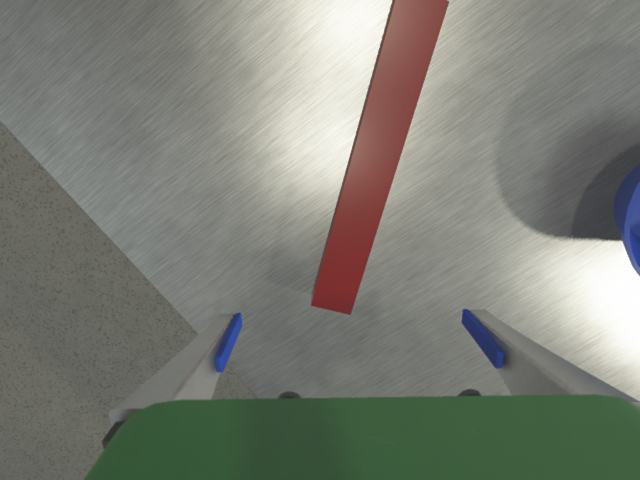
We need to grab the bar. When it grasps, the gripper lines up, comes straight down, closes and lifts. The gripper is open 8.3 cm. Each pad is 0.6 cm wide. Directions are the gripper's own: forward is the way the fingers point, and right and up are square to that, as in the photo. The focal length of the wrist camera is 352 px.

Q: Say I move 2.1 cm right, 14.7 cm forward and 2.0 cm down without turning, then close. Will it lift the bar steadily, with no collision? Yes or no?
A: Yes

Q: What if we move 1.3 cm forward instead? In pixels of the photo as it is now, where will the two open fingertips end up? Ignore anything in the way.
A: (248, 303) and (449, 300)

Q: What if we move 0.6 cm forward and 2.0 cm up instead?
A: (240, 263) and (460, 260)

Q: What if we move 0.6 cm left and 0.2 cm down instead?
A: (227, 324) and (446, 320)
